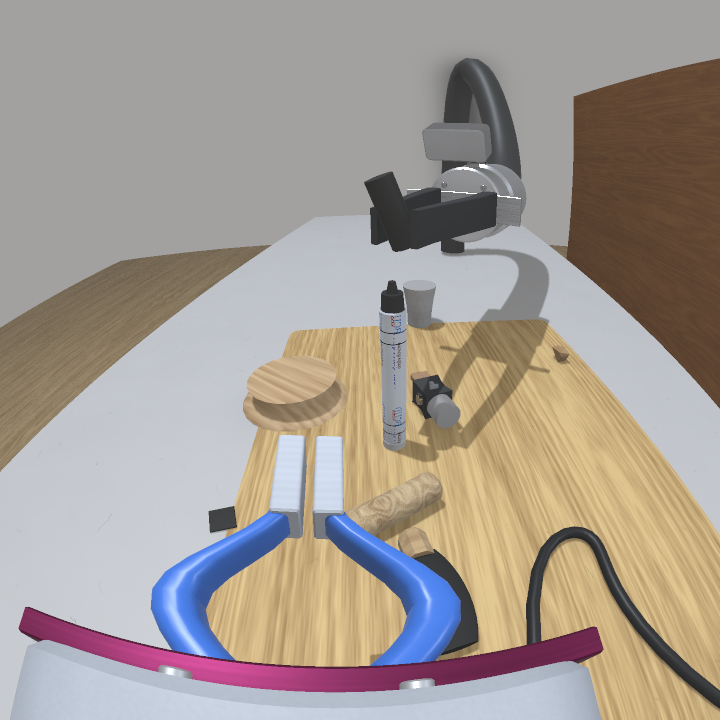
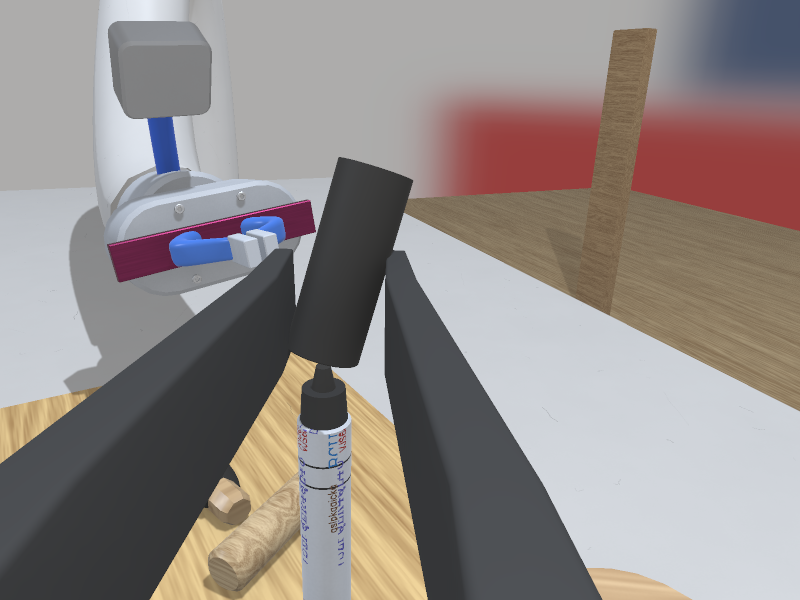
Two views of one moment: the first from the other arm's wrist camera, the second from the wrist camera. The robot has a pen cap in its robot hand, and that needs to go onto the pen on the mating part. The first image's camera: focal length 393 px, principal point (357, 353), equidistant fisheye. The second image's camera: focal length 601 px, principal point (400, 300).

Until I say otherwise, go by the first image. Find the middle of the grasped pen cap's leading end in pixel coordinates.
(406, 245)
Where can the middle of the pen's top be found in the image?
(391, 281)
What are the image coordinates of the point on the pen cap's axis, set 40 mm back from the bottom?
(380, 181)
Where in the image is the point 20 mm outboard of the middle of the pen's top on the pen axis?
(390, 245)
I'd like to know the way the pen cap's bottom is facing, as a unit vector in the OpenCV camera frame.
[0.39, 0.79, 0.47]
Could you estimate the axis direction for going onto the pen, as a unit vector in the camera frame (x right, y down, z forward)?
[0.06, 0.88, 0.47]
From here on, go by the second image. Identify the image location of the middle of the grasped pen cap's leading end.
(322, 354)
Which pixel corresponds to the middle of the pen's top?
(323, 365)
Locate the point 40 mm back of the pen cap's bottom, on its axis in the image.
(372, 181)
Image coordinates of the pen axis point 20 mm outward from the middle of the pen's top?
(322, 296)
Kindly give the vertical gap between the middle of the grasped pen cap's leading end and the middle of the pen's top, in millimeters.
14.7 mm
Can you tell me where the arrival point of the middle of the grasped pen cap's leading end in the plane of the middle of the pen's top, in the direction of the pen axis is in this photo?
(323, 411)
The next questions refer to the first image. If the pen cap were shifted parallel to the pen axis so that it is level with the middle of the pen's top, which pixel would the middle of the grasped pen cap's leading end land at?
(406, 269)
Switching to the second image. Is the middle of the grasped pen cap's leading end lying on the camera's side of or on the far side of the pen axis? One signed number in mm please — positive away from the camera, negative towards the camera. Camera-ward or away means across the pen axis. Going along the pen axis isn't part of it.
-23.3
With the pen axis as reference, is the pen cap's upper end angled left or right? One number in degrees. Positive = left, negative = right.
-16.6
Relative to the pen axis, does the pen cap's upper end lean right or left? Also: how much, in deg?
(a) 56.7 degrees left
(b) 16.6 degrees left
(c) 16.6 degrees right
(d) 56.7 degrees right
c
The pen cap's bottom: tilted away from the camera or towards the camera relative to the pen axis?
Towards
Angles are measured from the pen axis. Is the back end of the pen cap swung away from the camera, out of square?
Yes
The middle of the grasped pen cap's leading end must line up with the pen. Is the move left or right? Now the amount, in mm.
Right, 0.2 mm
